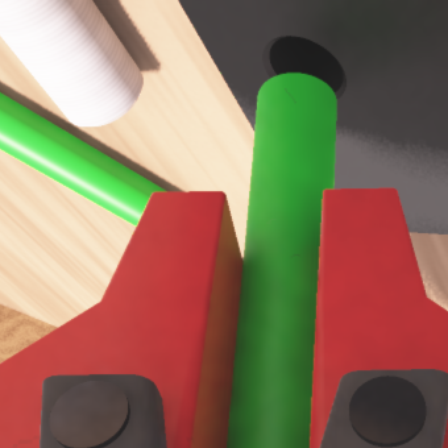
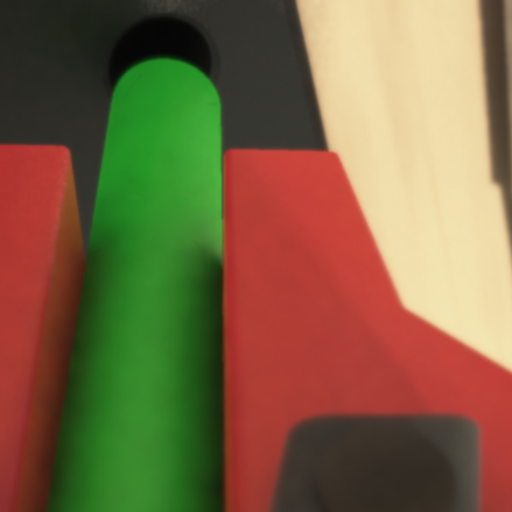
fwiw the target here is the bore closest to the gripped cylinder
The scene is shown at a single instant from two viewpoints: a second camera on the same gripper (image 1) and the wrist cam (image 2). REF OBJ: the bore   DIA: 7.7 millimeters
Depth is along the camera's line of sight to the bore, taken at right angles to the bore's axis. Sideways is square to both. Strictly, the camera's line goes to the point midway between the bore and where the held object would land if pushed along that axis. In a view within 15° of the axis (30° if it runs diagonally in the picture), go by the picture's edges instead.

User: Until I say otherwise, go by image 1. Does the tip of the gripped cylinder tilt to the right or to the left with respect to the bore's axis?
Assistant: left
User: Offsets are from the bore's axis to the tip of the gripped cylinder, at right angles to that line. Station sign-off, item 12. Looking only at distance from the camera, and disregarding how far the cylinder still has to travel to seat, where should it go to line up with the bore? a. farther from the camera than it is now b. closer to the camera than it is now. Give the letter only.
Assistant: a
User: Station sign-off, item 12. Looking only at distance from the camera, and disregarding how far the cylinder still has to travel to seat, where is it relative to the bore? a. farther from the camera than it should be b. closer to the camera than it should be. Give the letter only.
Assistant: b
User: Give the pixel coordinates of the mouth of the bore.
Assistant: (304, 71)
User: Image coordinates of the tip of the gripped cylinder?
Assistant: (297, 101)
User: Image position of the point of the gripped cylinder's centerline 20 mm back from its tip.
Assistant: (286, 283)
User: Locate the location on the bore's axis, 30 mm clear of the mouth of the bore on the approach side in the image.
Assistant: (179, 330)
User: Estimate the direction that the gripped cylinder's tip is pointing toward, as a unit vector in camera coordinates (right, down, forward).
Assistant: [-0.01, -0.88, 0.48]
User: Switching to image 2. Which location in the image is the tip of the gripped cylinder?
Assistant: (166, 109)
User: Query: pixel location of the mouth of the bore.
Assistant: (162, 71)
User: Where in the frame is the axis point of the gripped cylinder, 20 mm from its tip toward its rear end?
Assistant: (153, 292)
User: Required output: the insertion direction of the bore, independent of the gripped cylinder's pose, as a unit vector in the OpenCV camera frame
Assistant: [-0.36, -0.65, 0.67]
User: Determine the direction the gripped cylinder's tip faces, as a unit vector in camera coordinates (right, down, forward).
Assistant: [-0.07, -0.68, 0.73]
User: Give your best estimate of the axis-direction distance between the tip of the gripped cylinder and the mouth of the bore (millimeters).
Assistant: 4.4
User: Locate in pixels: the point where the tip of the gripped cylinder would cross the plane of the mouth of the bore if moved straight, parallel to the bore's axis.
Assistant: (150, 79)
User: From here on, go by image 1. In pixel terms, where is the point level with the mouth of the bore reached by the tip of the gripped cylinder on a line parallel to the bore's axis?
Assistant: (312, 69)
